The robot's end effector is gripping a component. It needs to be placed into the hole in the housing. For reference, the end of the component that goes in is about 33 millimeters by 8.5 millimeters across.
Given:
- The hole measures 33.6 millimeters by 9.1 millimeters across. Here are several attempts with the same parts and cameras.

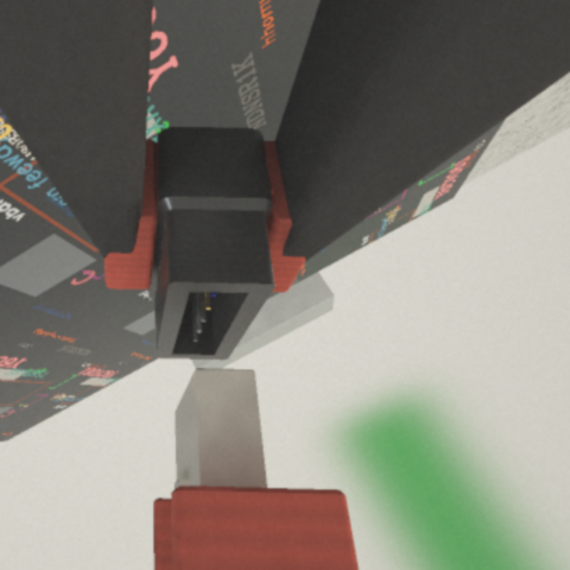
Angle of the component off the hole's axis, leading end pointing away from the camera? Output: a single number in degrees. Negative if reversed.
0.0
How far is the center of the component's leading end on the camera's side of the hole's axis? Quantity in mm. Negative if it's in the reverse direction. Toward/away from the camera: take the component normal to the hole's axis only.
0.0
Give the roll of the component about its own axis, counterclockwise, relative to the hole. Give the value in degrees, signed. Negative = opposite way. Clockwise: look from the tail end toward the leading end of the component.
0.0
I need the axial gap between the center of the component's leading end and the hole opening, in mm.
11.5

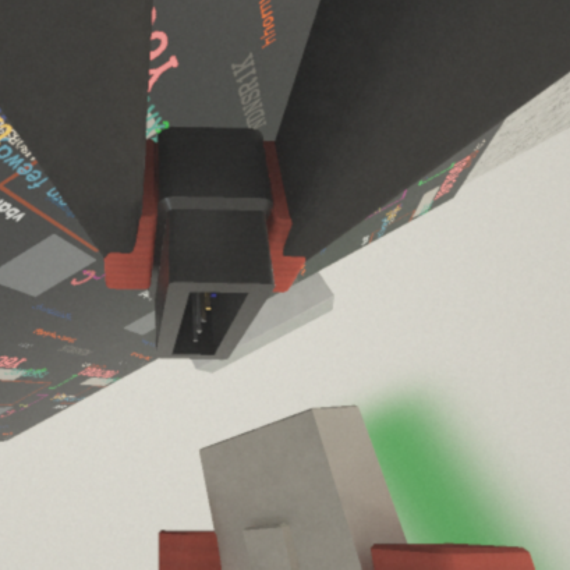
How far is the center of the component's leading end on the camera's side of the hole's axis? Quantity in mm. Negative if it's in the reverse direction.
-3.1
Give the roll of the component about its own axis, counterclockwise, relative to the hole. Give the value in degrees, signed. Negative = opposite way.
-21.0
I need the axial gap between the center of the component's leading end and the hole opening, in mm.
17.0

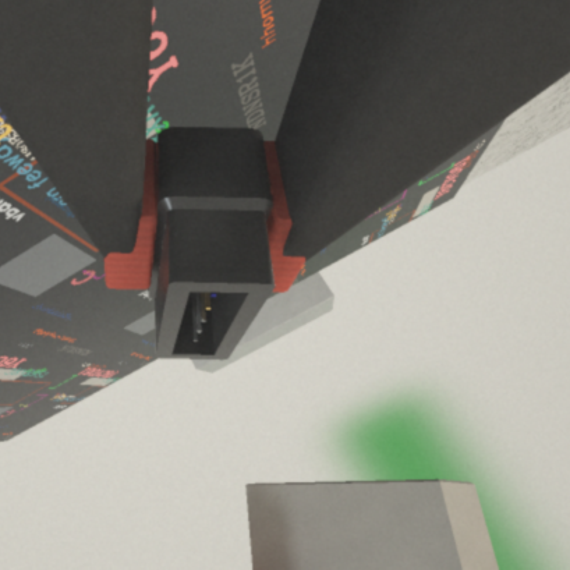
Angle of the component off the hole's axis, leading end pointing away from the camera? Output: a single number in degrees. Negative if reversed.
-0.8
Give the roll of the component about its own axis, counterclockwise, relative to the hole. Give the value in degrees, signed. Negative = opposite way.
-33.1
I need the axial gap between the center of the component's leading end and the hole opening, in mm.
24.9

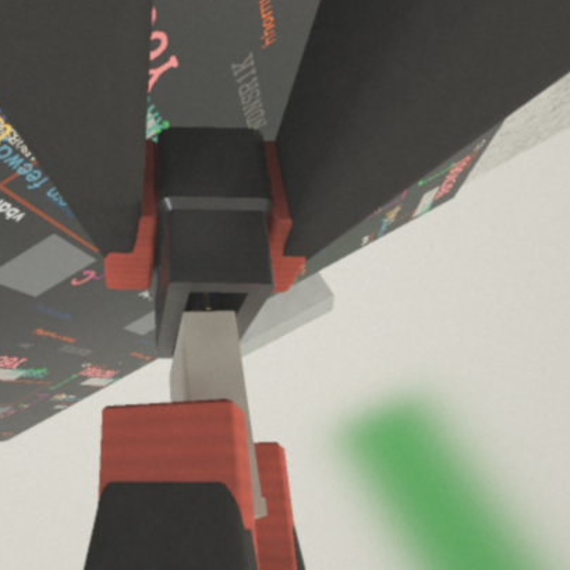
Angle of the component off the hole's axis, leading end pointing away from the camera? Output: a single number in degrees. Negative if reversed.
3.8
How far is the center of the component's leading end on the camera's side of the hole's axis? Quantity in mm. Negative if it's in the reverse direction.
-6.4
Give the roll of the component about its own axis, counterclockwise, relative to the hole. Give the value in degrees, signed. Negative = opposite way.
0.1
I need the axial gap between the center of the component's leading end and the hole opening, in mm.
1.4

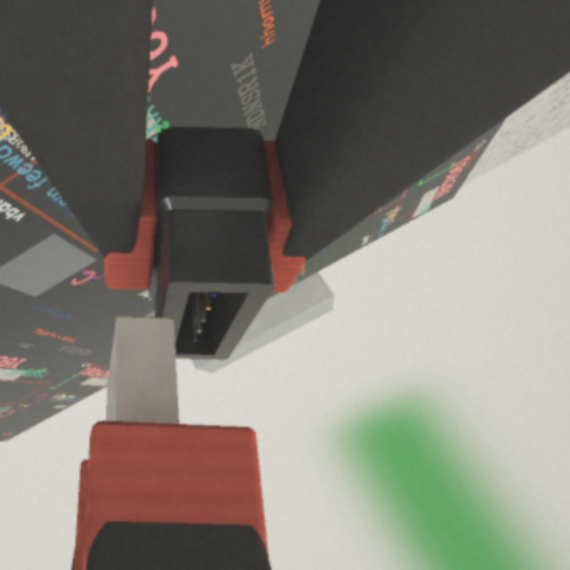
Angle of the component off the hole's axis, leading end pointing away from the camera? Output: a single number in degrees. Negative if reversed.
5.1
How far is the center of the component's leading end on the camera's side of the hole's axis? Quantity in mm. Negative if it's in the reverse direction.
1.4
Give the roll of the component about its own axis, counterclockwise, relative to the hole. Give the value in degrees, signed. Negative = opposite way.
-4.4
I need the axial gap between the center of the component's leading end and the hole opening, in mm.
5.6

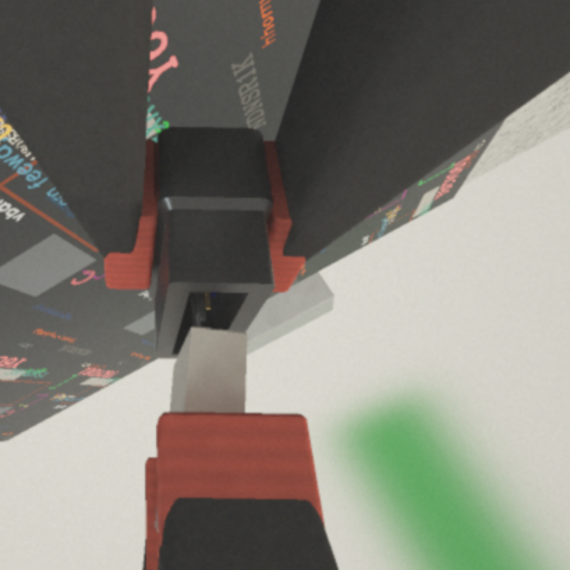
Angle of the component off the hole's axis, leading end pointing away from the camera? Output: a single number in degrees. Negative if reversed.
-3.8
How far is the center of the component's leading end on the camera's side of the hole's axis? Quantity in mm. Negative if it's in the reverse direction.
-2.1
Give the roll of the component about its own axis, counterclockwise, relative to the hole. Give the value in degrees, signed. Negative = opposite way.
0.0
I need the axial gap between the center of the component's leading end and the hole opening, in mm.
3.6

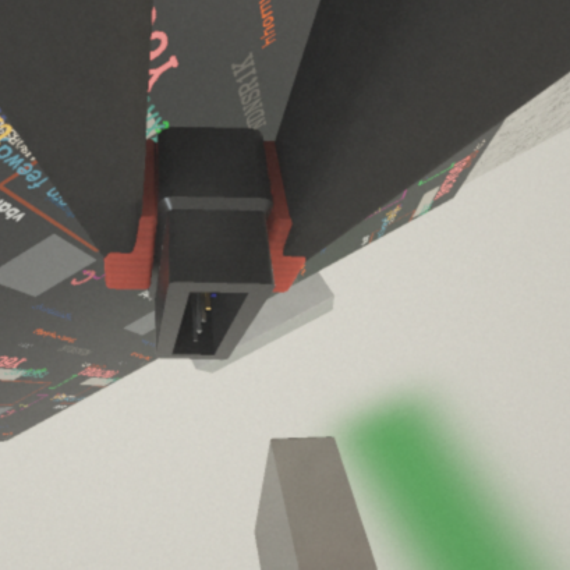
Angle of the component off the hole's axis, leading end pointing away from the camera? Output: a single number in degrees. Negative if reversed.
19.8
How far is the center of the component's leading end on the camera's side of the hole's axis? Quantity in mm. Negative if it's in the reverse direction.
-3.1
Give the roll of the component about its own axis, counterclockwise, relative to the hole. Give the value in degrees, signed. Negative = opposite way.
6.2
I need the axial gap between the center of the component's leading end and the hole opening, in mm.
25.8

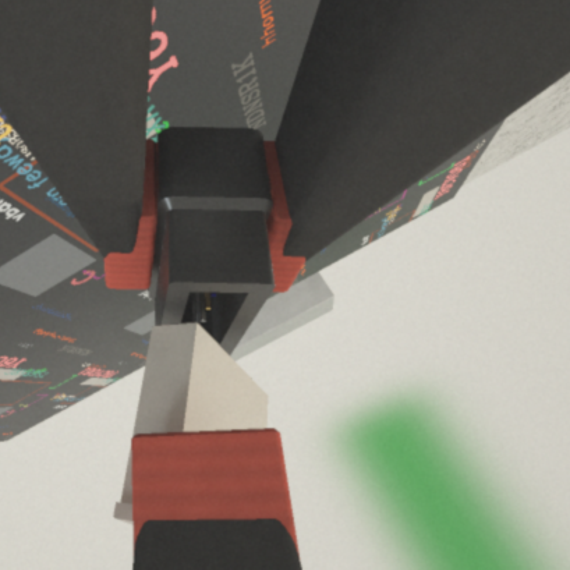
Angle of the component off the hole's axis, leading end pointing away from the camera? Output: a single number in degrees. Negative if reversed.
6.2
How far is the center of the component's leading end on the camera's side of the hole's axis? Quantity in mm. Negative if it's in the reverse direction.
-6.0
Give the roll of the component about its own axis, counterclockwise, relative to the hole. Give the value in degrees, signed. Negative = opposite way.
33.4
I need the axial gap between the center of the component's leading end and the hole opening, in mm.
4.6
